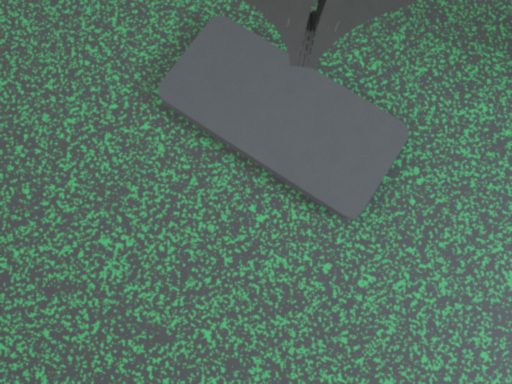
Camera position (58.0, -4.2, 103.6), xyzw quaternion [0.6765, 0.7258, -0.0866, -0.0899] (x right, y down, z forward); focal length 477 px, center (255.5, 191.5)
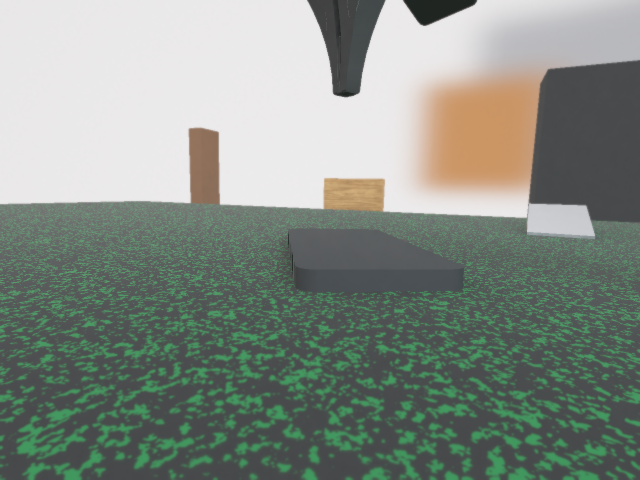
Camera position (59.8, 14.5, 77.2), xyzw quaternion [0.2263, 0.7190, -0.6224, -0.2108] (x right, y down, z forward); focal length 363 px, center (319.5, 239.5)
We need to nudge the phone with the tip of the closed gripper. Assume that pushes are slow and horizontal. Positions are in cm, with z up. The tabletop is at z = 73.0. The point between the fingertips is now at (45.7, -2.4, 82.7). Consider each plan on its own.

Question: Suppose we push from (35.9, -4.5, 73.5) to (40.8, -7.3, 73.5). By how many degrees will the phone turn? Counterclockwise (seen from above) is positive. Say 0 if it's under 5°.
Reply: 17

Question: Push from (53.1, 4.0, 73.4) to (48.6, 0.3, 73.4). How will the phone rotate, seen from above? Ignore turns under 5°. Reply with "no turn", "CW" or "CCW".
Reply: no turn

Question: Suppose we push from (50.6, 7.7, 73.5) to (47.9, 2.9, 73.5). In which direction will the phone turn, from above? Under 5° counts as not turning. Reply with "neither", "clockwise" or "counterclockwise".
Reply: neither

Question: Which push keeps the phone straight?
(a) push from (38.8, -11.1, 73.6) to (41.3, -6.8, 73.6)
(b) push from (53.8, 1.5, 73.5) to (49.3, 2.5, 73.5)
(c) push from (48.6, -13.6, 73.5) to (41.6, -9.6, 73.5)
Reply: (a)

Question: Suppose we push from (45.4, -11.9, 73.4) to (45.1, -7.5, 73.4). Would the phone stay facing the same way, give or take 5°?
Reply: No

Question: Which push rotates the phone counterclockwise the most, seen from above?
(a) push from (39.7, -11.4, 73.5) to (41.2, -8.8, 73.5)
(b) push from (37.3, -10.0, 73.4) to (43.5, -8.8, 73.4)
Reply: (b)

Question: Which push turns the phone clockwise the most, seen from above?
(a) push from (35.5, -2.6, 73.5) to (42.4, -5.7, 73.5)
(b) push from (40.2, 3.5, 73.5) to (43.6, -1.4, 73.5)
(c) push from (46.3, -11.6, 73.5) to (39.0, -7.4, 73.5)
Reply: (c)

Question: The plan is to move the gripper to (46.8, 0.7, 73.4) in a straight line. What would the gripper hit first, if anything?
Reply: The phone

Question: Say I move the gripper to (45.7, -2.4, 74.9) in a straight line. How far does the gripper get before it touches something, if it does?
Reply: All the way

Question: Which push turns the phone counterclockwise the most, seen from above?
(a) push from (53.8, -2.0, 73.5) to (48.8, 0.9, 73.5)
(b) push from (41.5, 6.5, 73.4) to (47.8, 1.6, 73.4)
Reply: (a)
